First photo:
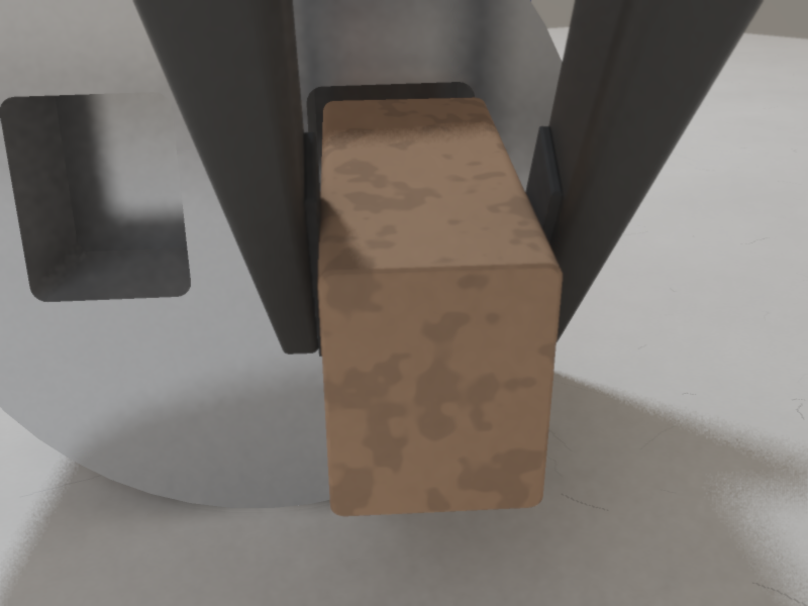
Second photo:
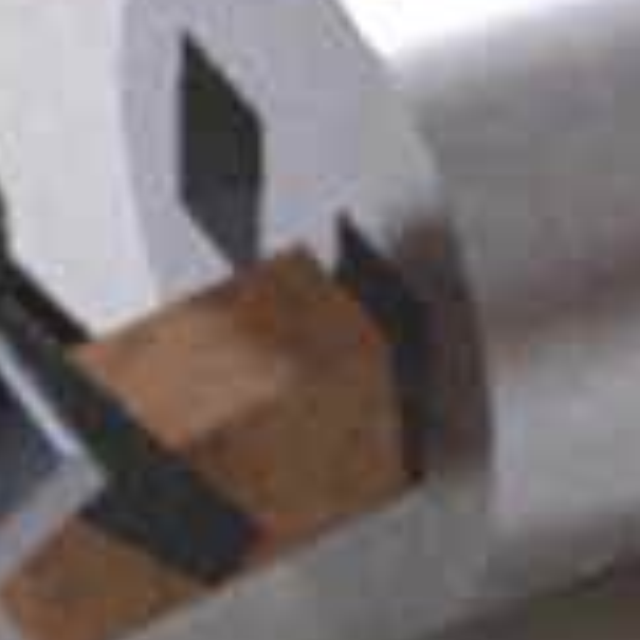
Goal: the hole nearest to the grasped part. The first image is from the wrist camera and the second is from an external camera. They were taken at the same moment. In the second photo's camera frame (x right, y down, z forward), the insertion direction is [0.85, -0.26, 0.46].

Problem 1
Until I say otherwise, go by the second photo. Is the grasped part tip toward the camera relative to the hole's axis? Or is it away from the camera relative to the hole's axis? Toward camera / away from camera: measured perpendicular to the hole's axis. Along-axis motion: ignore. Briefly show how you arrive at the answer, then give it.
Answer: The second photo: tip at [355, 368], hole at [379, 351]
The first photo: tip at [405, 196], hole at [393, 189]
Let g be the gap along the axis, d the offset away from the second photo's camera, and s the offset downward in the second photo
s ≈ 1.0 mm
In the second photo it looks 3.1 mm out along the axis: 0.92 g + 0.4 d = 3.1
In the first photo it looks 1.3 mm across the axis (right is positive): -0.78 d + 0.62 s = 1.3
Solving: g = 3.7 mm, d = -0.9 mm
Final answer: Toward
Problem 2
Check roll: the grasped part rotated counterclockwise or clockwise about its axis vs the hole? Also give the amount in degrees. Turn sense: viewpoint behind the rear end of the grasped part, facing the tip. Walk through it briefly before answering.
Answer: Across its tip, its midline runs from [311, 316] to [400, 421]
Matched to the hole, that would run from [311, 317] to [400, 421]
So it's rolled about 1° clockwise
Final answer: 1° clockwise
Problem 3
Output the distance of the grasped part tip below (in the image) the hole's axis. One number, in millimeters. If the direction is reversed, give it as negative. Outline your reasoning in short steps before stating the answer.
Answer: Tip at [355, 368], hole at [379, 351]
Gap along the axis ≈ 3.8 mm
Pushed straight in, it lands at [384, 358]
Its miss has a component of 8.6 px down in the image
Scale that way ≈ 9.05 px/mm
Offset = 8.6 / 9.05 = 1.0 mm
Final answer: 1.0
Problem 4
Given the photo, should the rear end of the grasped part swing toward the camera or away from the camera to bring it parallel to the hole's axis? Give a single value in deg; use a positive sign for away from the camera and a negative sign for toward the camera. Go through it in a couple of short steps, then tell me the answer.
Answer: If it were straight, the grasped part would be seen about 67° from end-on
It's seen about 73° from end-on
Its rear end leans 73 - 67 = 6° away from the camera, so its tip points toward the camera
Final answer: -6
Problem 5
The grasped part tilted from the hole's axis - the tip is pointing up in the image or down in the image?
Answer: Up
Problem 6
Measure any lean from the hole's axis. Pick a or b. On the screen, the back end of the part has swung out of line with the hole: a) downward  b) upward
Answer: a
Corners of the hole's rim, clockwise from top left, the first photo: [305, 86], [474, 81], [475, 284], [318, 291]
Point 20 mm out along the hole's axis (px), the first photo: [400, 233]
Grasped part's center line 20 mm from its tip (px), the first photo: [417, 269]
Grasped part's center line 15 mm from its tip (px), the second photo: [236, 426]
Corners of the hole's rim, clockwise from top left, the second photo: [337, 203], [433, 313], [421, 499], [328, 386]
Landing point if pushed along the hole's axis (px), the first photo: [403, 189]
